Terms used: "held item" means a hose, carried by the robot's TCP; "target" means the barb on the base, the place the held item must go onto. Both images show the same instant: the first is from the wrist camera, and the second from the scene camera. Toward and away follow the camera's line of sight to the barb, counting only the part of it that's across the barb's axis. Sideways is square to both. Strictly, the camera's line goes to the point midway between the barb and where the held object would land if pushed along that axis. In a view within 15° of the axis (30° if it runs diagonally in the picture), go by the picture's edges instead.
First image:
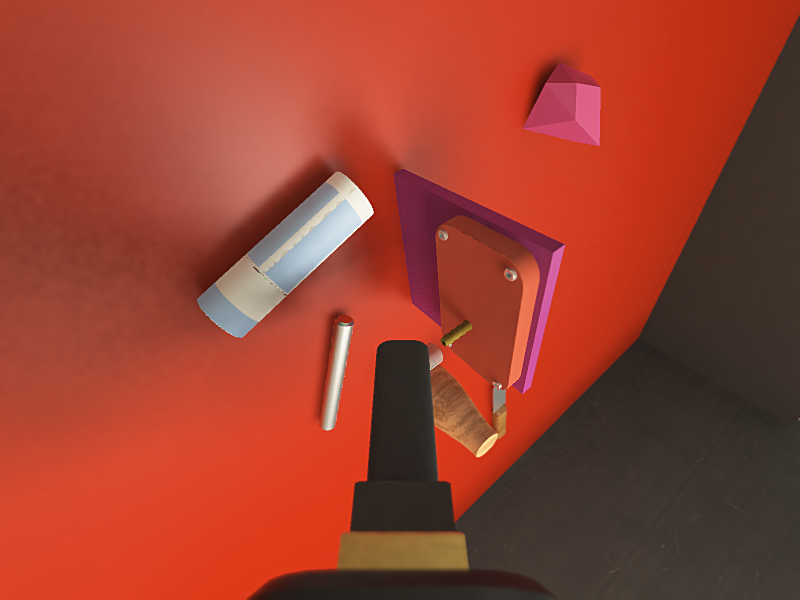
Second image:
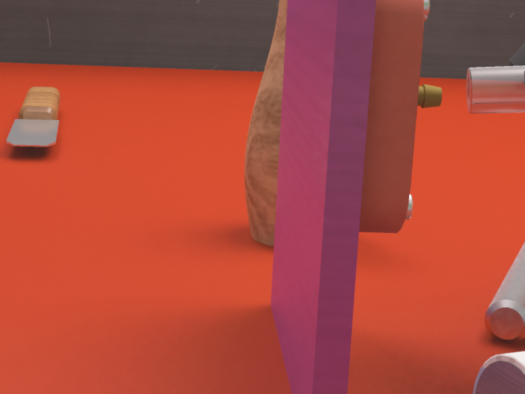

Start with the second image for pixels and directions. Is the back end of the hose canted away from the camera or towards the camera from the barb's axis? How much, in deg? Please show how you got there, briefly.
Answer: Leading end at [468, 90]
10 mm back along its center line: [518, 89]
If it were straight, that would be at [516, 93]
The difference has a component of 2.5 px towards the camera
At about 1.53 px/mm, that's 2.5 / 1.53 = 1.6 mm
Its back end leans asin(1.6 / 10) = 9° that way, so its leading end points away from the camera
Final answer: 9° towards
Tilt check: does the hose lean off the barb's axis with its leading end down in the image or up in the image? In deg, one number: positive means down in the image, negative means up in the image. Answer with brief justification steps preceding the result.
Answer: Leading end at [468, 90]
10 mm back along its center line: [518, 89]
If it were straight, that would be at [516, 93]
The difference has a component of 3.8 px up in the image
At about 4.97 px/mm, that's 3.8 / 4.97 = 0.8 mm
Its back end leans asin(0.8 / 10) = 5° that way, so its leading end points down in the image
Final answer: 5
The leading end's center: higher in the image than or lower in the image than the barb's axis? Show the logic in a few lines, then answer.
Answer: Leading end at [468, 90], barb at [439, 96]
Gap along the axis ≈ 5.8 mm
Pushed straight on, it lands at [440, 89]
Its miss has a component of 7.3 px up in the image
Scale that way ≈ 4.97 px/mm
Offset = 7.3 / 4.97 = 1.5 mm
Final answer: higher
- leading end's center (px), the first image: [435, 352]
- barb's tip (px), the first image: [443, 342]
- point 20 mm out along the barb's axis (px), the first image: [406, 369]
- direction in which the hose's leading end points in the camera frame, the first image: [0.73, -0.43, 0.52]
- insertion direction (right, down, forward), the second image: [-1.00, -0.04, -0.08]
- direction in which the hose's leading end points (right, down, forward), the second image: [-1.00, 0.02, 0.10]
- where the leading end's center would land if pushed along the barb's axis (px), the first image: [445, 344]
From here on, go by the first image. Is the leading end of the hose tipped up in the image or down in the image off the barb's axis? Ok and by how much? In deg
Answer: 0°
